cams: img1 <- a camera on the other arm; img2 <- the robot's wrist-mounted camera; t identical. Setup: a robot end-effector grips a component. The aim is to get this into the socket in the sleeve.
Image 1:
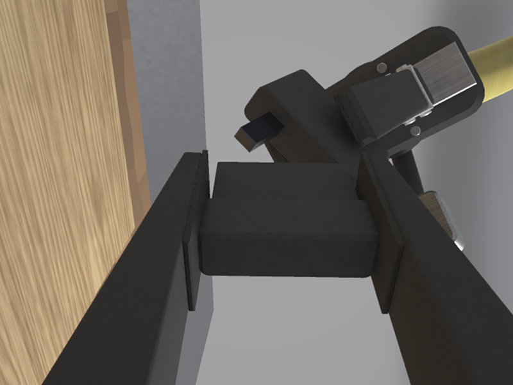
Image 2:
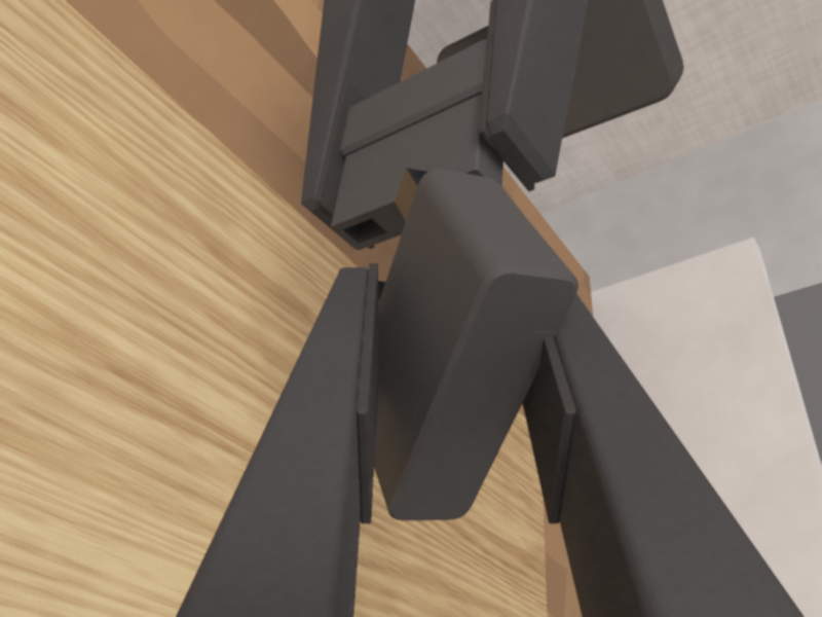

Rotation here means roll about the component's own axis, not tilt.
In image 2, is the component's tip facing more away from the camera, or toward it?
Away
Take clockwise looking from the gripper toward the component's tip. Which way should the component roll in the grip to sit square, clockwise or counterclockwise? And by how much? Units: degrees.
Counterclockwise, 17.5°
